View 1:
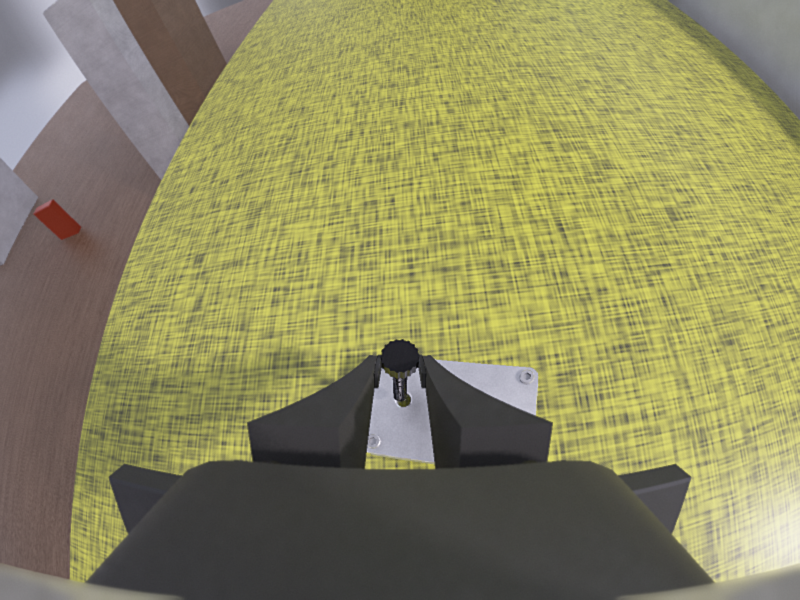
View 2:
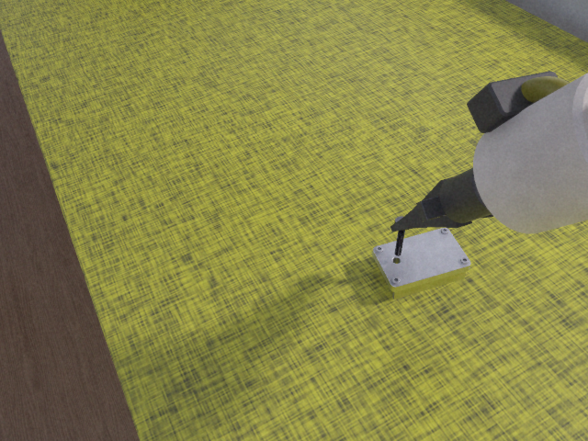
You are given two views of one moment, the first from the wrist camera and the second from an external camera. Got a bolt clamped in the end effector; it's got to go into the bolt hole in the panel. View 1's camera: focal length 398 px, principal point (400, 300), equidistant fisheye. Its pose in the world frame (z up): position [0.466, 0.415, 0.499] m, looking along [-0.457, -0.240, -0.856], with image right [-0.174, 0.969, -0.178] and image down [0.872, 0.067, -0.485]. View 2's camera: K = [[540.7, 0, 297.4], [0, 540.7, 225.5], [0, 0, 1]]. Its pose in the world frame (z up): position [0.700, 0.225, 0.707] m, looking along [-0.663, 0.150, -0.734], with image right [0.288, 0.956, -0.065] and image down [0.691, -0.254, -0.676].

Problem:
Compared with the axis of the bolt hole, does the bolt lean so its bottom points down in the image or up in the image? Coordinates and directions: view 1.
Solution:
Down
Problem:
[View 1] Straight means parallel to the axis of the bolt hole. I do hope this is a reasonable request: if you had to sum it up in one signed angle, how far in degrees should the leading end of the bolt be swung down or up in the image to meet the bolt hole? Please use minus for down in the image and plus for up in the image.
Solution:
+8°
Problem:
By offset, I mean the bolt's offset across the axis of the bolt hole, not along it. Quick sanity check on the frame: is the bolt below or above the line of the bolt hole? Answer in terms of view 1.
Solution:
Below
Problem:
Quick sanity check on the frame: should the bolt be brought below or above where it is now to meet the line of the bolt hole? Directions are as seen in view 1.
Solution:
Above
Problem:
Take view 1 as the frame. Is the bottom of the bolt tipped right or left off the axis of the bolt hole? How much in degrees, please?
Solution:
10° left
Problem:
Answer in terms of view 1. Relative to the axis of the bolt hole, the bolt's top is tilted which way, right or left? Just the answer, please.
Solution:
Right
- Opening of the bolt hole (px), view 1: (403, 399)
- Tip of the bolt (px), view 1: (400, 396)
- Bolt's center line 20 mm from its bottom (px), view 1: (400, 375)
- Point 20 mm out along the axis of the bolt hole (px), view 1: (395, 387)
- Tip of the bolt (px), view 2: (397, 254)
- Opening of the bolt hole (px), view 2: (396, 260)
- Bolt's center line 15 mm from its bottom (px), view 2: (399, 240)
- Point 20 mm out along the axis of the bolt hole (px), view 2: (398, 245)
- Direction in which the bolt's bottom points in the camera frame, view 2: [-0.03, 0.82, 0.57]
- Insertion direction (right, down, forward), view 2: [0.06, 0.68, 0.73]
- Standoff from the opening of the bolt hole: 9 mm
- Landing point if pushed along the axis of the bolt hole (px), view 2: (397, 260)
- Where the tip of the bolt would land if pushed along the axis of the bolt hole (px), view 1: (403, 401)
